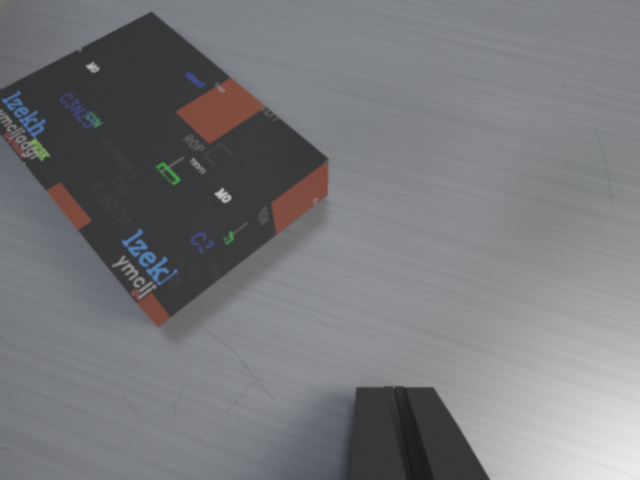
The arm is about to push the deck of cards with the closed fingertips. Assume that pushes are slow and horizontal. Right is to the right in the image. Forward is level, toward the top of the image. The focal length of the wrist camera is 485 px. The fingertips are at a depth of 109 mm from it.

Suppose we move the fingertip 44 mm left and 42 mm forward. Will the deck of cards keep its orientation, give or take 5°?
Yes
